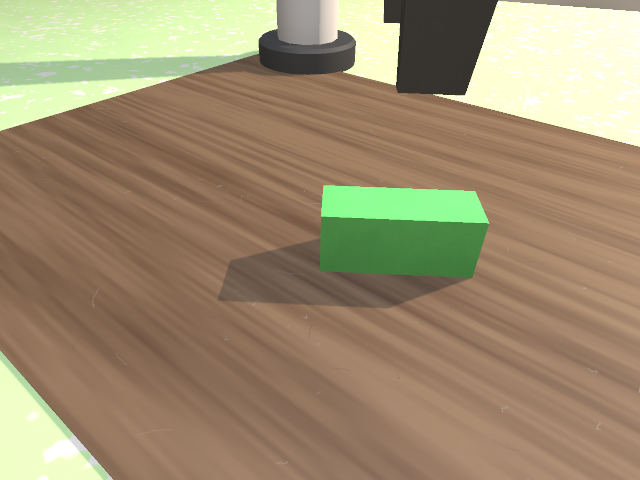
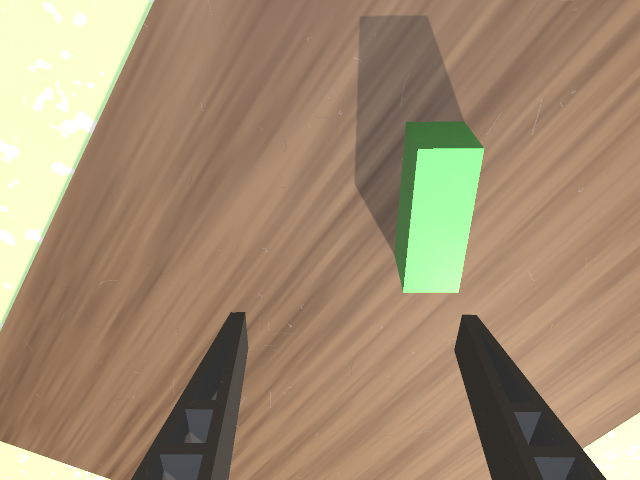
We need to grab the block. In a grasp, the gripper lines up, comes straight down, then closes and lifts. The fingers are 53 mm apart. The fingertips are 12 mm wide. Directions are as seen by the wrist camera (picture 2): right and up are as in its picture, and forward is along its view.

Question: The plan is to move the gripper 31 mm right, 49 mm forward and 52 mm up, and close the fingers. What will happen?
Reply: It's held firmly, and lifts cleanly.

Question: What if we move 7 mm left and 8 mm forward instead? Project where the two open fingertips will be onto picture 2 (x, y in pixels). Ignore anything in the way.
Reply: (225, 325) and (424, 327)
